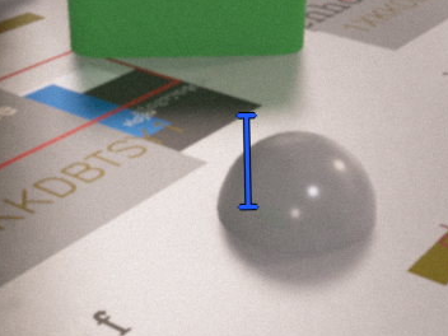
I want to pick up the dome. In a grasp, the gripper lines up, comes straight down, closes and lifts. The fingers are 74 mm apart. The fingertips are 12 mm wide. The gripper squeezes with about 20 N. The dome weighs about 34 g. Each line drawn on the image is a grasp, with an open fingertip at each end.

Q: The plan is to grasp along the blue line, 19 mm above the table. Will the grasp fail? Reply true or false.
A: true
